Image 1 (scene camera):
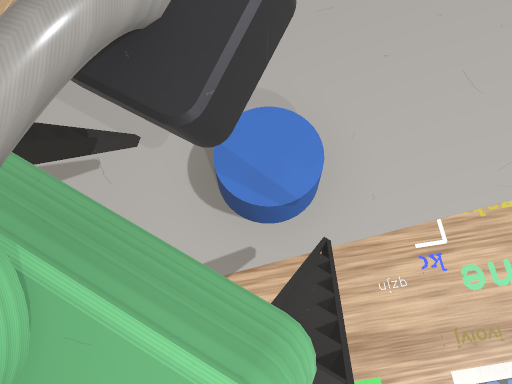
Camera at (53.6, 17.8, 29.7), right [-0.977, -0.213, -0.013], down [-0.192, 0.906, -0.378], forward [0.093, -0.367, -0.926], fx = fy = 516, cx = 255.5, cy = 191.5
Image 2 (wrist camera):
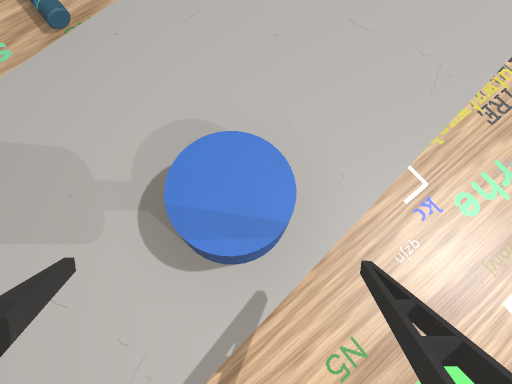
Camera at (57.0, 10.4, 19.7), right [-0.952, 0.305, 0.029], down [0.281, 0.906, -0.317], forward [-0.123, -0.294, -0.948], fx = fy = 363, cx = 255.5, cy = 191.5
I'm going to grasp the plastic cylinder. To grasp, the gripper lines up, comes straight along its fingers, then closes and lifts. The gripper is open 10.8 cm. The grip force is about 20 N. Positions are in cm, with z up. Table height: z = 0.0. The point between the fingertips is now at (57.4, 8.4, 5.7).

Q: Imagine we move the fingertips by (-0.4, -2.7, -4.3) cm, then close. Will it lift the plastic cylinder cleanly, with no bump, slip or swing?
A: Yes

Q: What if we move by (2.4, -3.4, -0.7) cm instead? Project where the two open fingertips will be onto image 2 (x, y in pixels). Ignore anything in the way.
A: (11, 205) and (272, 209)

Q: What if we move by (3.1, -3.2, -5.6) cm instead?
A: (54, 238) and (255, 240)

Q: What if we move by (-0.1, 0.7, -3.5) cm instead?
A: (112, 288) and (345, 290)

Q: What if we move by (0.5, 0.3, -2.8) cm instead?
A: (93, 281) and (334, 283)

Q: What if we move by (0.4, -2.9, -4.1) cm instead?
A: (93, 221) and (307, 224)
